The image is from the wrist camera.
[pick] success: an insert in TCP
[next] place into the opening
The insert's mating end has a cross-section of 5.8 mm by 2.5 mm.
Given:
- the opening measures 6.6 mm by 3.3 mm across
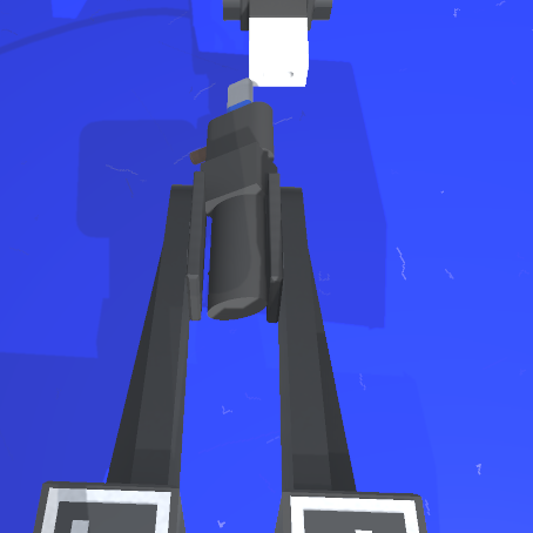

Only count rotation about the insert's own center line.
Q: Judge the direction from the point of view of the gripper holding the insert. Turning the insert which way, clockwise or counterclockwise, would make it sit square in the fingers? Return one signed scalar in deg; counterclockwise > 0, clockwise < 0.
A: -31
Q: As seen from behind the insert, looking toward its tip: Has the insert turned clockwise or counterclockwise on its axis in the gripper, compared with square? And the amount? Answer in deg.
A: 31 degrees counterclockwise
